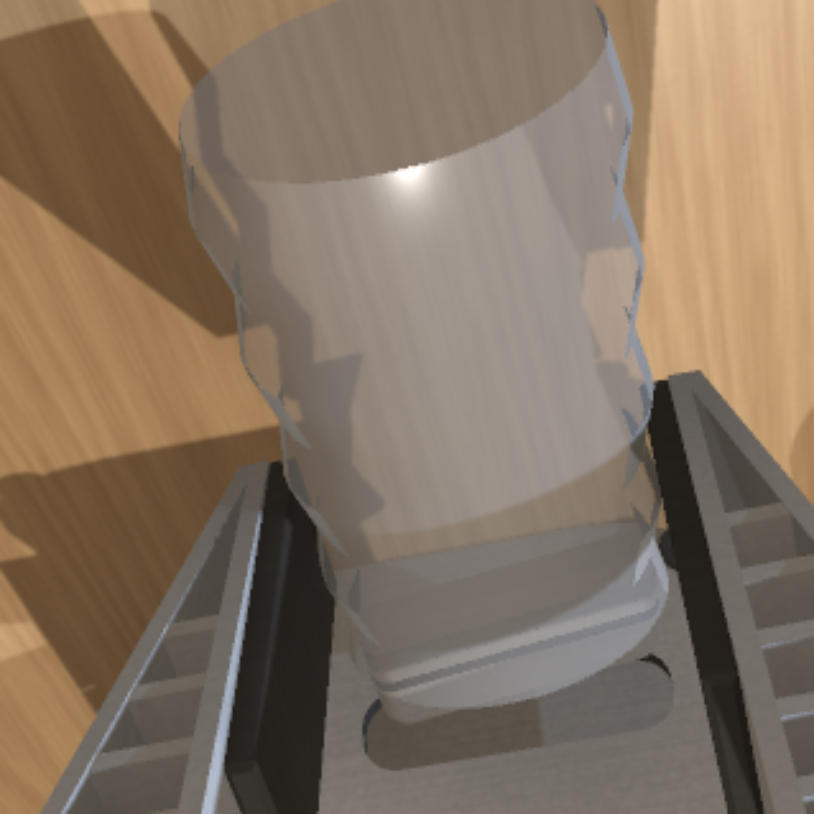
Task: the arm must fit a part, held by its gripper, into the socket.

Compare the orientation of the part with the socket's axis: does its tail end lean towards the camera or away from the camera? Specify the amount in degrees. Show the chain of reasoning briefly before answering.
If it were straight, the part would be seen about 34° from end-on
It's seen about 32° from end-on
Its tail end leans 34 - 32 = 2° towards the camera, so its tip points away from the camera
Answer: towards, 2°
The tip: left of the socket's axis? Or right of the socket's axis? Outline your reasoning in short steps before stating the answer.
Tip at (520, 668), socket at (515, 710)
Gap along the axis ≈ 7.0 mm
Pushed straight in, it lands at (531, 707)
Its miss has a component of 16.0 px right
Scale that way ≈ 10.26 px/mm
Offset = 16.0 / 10.26 = 1.6 mm
Answer: right
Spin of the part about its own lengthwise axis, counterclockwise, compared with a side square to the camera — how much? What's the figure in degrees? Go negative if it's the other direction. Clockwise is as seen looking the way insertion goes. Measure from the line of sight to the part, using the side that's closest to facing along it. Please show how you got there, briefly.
Across its tip, its midline runs from (390, 705) to (651, 631)
Square to the camera, that would run from (388, 696) to (653, 639)
So it's rolled about 4° counterclockwise
Answer: +4
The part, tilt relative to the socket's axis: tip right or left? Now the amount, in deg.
left, 2°
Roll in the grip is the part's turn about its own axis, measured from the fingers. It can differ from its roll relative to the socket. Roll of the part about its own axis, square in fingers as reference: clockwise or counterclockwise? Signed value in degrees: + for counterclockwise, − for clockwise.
+8
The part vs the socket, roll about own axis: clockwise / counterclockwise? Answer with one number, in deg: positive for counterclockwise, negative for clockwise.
+9
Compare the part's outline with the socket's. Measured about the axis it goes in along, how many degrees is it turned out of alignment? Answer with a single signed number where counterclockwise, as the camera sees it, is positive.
+9 degrees
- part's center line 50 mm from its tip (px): (441, 304)
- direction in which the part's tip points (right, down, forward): [0.16, 0.58, 0.80]
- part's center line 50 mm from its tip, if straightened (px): (411, 287)
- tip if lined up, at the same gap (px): (504, 671)
